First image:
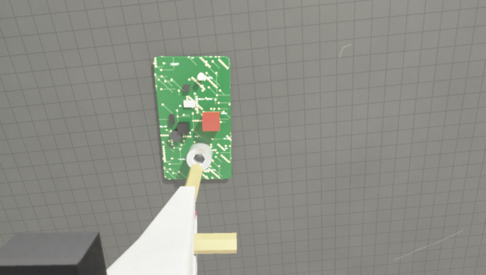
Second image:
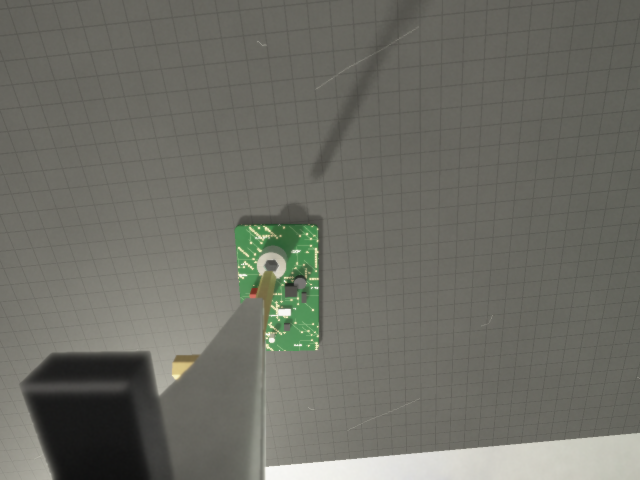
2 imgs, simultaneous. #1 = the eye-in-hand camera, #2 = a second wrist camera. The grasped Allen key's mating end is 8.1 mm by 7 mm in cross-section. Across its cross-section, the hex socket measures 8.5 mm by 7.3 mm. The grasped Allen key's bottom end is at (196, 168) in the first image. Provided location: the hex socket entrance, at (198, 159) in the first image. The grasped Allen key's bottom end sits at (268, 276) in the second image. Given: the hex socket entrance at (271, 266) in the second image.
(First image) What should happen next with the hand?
It's lined up and straight, so push it straight in.
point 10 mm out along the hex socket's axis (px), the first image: (197, 166)
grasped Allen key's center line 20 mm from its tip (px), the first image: (192, 184)
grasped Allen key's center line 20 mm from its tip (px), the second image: (264, 295)
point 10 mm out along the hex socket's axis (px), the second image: (269, 273)
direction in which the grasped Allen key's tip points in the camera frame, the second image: [-0.02, -0.35, 0.94]
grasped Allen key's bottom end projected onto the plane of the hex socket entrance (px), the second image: (271, 266)
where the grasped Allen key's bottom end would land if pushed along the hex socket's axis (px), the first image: (198, 159)
